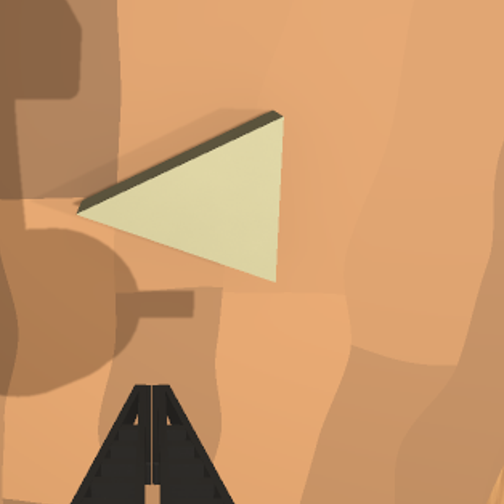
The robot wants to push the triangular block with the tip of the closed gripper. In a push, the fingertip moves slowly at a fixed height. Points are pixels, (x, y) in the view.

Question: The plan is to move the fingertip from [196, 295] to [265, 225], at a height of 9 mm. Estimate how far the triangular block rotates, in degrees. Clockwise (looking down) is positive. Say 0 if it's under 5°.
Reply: -34
